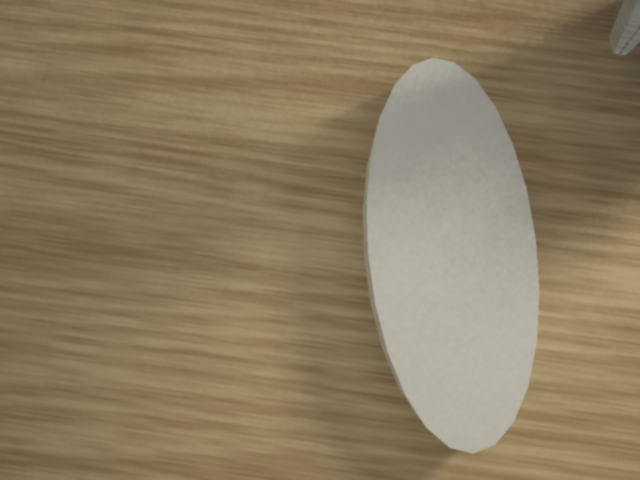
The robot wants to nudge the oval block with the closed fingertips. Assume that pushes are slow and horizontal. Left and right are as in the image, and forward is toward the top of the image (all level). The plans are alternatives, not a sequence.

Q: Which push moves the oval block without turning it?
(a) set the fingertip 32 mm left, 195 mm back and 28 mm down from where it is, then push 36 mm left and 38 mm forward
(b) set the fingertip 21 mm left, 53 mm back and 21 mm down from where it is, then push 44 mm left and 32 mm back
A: (b)

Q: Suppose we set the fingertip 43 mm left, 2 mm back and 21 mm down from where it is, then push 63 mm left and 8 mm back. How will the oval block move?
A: It slides, and turns counterclockwise by about 20° (seen from above).

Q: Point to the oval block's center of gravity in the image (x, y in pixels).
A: (446, 248)
